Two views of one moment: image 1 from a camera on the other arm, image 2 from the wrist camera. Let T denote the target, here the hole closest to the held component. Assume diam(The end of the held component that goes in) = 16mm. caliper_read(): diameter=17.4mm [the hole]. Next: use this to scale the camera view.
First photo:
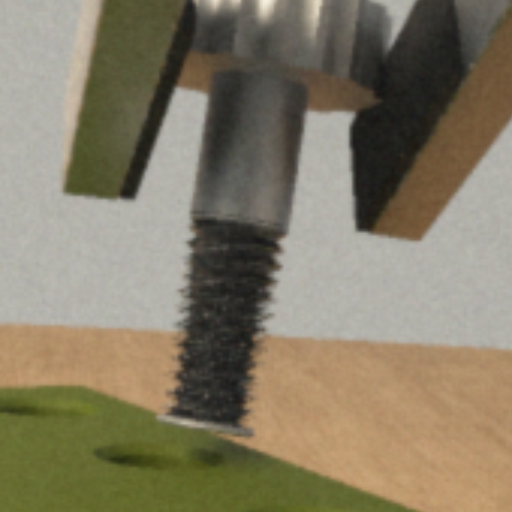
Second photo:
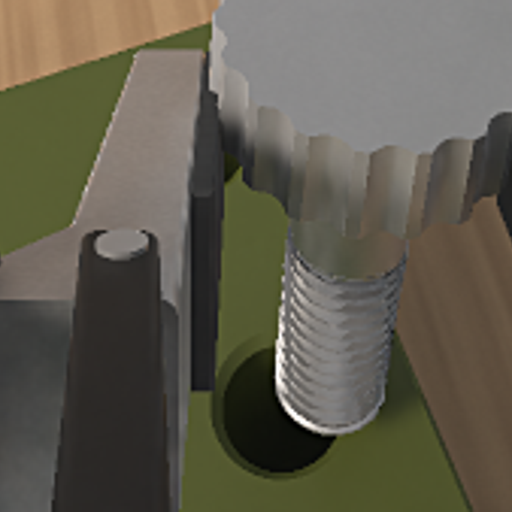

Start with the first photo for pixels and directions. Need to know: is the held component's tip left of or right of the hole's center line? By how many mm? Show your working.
Lower end at (205,429), hole at (159,456)
Gap along the axis ≈ 4.3 mm
Pushed straight in, it lands at (203,457)
Its miss has a component of 44.0 px right
Scale that way ≈ 6.47 px/mm
Offset = 44.0 / 6.47 = 6.8 mm
Final answer: Right, 6.8 mm
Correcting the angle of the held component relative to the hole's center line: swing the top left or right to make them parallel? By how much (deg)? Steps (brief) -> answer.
Lower end at (205,429)
50 mm back along its center line: (256,111)
If it were straight, that would be at (222,103)
The difference has a component of 35.3 px right
At about 6.52 px/mm, that's 35.3 / 6.52 = 5.4 mm
Its top leans asin(5.4 / 50) = 6° that way, so its lower end points left
Final answer: Left, 6 degrees
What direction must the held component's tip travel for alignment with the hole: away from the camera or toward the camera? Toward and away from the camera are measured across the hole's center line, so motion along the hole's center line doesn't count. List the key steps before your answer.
The first photo: lower end at (205,429), hole at (159,456)
The second photo: lower end at (329,382), hole at (281,401)
Let g be the gap along the axis, d the offset away from the first photo's camera, and s the offset to the right in the first photo
s ≈ 6.8 mm
In the first photo it looks 4.5 mm out along the axis: 0.98 g + 0.19 d = 4.5
In the second photo it looks 1.3 mm out along the axis: 0.43 g + 0.86 d - 0.28 s = 1.3
Solving: g = 4.3 mm, d = 1.6 mm
Final answer: Toward
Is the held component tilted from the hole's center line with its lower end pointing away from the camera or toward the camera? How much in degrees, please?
Toward, 8 degrees
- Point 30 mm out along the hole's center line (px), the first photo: (170,261)
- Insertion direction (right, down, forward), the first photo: [-0.03, 0.98, 0.20]
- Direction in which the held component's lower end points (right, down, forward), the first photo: [-0.16, 0.98, 0.07]
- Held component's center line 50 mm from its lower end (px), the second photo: (361,129)
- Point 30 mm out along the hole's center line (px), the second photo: (266,287)
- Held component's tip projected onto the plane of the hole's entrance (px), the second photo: (330,397)
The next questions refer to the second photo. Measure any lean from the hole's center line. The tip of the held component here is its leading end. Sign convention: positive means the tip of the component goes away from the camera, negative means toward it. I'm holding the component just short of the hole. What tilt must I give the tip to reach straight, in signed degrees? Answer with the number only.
6
